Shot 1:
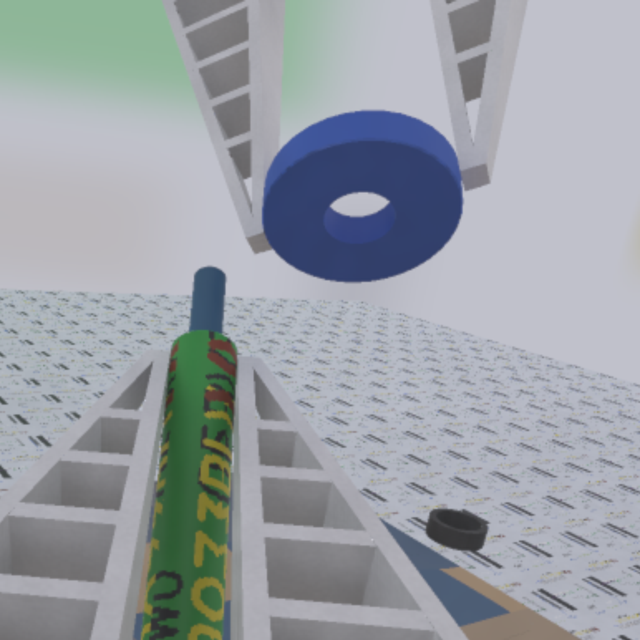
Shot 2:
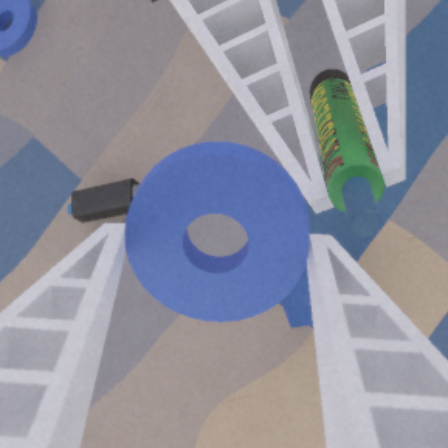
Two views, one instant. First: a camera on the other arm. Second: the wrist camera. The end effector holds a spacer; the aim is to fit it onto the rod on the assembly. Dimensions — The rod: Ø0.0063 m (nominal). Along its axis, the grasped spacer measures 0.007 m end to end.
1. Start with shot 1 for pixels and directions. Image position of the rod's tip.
x=210, y=275
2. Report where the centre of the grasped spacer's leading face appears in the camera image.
x=359, y=219
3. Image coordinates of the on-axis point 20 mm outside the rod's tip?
x=215, y=202
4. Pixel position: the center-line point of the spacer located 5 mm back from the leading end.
x=359, y=199
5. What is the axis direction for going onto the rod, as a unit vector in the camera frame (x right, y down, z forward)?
[-0.09, 0.87, -0.49]
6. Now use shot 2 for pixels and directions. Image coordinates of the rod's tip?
x=365, y=224
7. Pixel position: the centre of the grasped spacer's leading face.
x=218, y=228
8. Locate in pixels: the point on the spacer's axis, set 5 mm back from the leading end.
x=216, y=239
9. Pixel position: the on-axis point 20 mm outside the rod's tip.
x=377, y=273
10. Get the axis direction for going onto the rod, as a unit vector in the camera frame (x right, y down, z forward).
[0.10, -0.58, 0.81]
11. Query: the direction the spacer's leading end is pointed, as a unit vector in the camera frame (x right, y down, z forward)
[0.13, -0.57, 0.81]
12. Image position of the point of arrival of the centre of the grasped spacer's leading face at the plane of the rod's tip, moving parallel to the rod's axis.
x=219, y=218
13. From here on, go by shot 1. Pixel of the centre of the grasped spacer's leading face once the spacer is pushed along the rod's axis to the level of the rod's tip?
x=360, y=236
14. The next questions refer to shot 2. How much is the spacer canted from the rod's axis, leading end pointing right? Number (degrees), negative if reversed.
2
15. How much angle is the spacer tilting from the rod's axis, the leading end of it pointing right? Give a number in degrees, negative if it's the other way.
2
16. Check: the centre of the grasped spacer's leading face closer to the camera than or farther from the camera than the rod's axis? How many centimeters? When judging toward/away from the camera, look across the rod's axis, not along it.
Closer, 0.46 cm
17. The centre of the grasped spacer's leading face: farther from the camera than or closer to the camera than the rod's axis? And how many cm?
Closer, 0.46 cm
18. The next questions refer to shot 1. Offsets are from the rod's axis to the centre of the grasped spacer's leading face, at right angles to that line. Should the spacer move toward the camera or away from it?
away
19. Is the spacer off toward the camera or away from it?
toward
